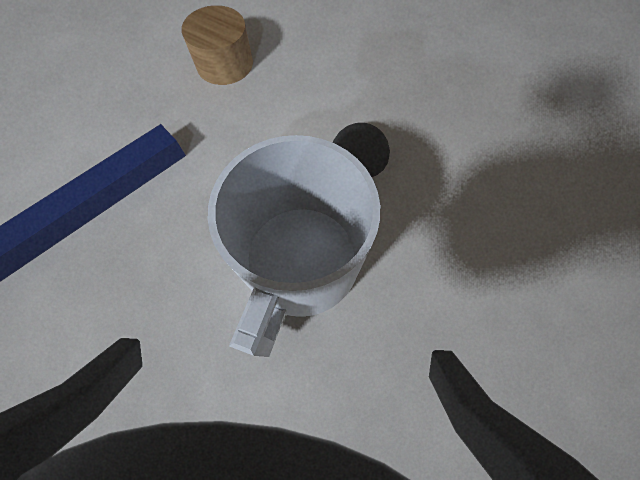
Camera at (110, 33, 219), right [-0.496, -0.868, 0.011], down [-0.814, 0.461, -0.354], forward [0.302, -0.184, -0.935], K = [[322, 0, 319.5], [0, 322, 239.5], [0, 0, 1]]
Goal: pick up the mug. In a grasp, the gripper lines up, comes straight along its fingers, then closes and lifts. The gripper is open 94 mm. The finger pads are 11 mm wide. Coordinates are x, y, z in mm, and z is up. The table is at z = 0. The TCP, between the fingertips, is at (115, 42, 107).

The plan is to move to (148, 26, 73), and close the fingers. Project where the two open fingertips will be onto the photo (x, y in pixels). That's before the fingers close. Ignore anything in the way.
(187, 271) and (390, 279)

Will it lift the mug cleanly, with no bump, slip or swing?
No

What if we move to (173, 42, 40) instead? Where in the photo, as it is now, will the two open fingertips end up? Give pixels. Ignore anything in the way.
(167, 263) and (330, 269)

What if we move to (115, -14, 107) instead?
(293, 271) and (556, 281)
